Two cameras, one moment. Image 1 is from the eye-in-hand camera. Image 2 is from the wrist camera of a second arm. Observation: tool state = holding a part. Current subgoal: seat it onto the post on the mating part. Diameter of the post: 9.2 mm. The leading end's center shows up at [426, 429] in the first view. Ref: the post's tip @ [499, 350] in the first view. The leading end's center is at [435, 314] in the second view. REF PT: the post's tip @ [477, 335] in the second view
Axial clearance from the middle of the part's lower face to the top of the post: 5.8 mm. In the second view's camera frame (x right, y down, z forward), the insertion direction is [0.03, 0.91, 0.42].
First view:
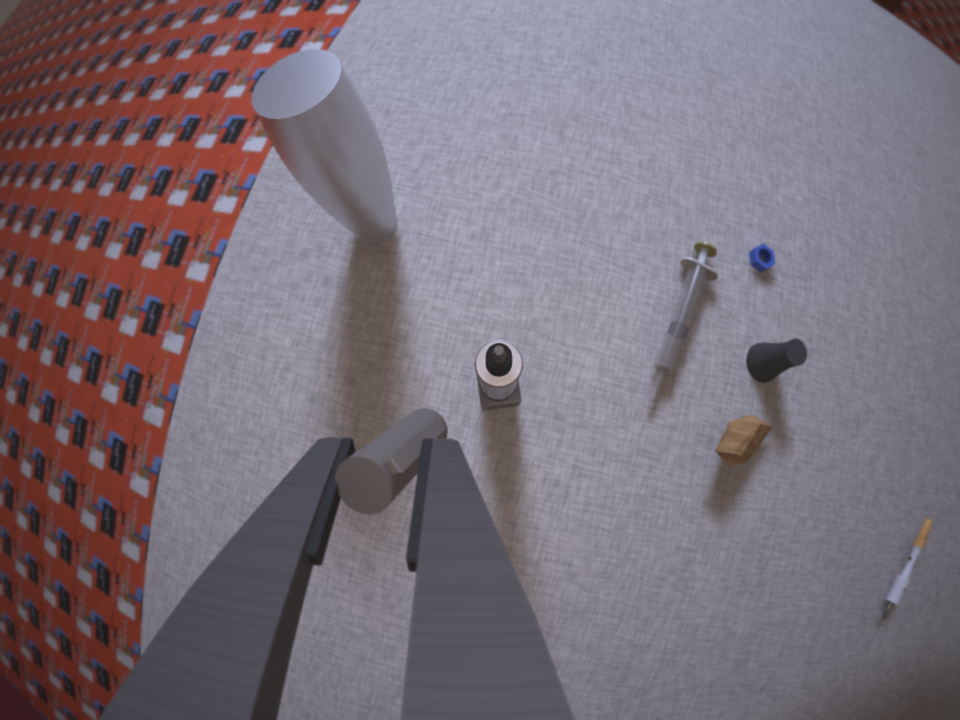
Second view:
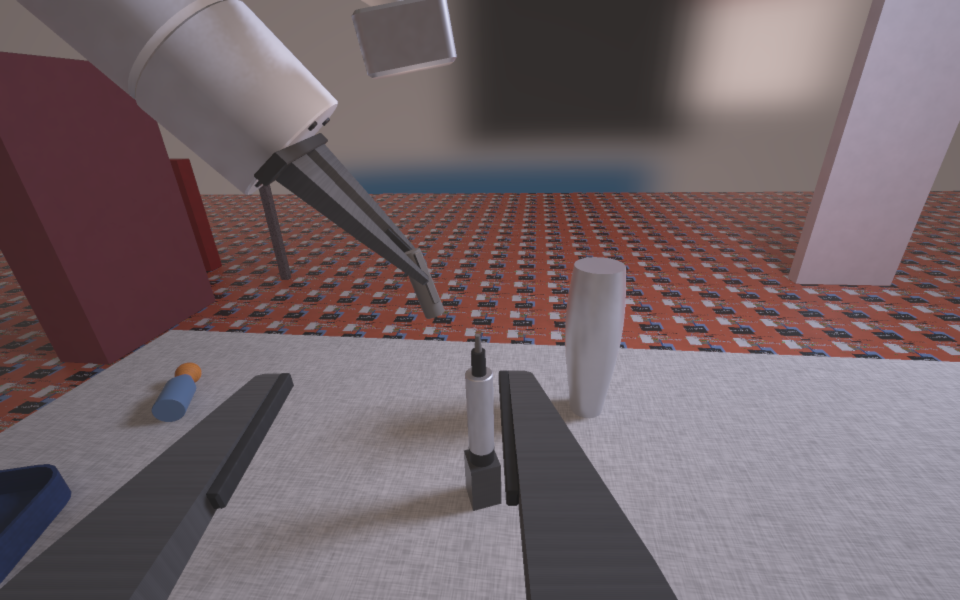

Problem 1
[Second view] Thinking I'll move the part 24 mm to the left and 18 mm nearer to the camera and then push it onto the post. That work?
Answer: No. That move goes the wrong way. Tilt the part's top 17° to the right and 8° nearer to the camera, pivoting on its leading end. Shift the part 24 mm to the right and 18 mm nearer to the camera. Then slide it straight on.
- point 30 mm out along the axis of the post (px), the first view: [499, 326]
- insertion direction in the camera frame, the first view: [0.04, 0.16, 0.99]
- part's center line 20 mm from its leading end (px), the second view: [423, 284]
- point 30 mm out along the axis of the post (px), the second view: [475, 287]
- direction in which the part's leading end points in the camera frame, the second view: [0.33, 0.90, 0.29]
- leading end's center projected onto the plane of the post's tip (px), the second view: [435, 322]
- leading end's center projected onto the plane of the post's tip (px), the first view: [429, 429]
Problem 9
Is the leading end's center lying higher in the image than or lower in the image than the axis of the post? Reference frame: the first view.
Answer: lower
